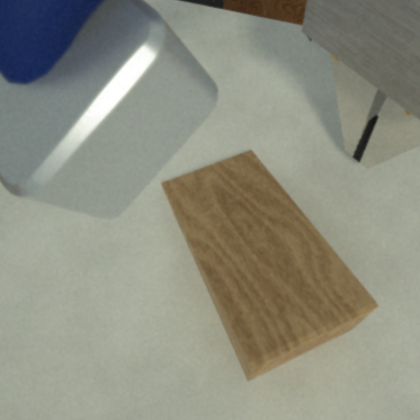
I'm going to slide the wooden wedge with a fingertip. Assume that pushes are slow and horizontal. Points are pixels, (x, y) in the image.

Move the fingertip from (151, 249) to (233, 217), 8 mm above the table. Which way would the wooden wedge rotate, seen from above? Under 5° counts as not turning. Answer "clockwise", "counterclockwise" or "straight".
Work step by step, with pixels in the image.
In the image, it goes mostly right.
The center of mass is at (265, 269). Projected to the push's height, it's at (264, 274).
The push's line passes above the center of mass.
Pushing right, above the center of mass, turns it clockwise.
Answer: clockwise
